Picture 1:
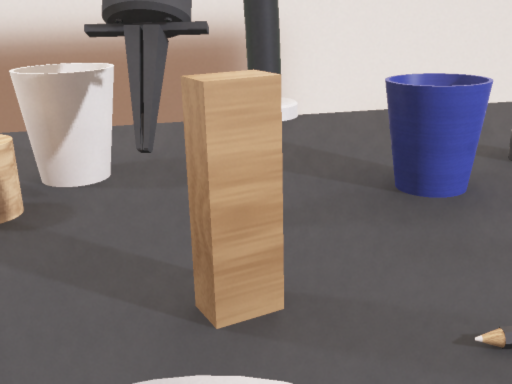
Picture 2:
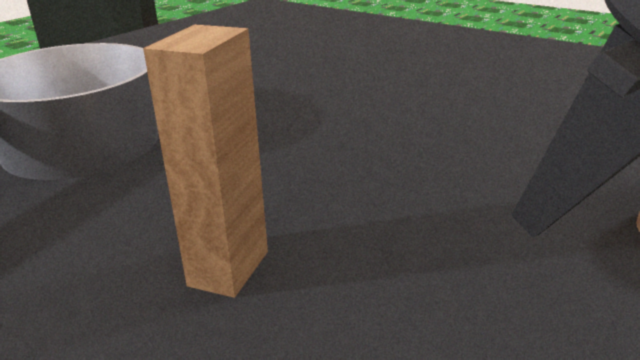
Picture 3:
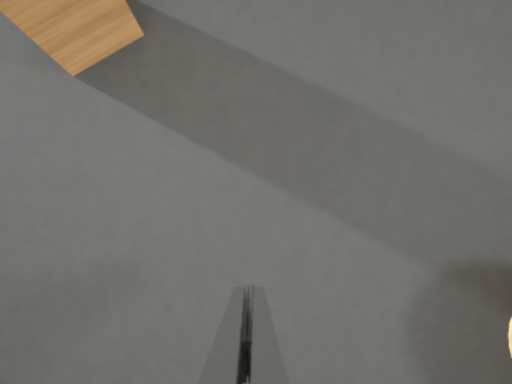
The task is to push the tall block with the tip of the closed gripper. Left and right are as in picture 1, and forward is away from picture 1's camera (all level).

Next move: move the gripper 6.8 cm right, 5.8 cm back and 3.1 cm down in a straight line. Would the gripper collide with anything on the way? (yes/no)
no
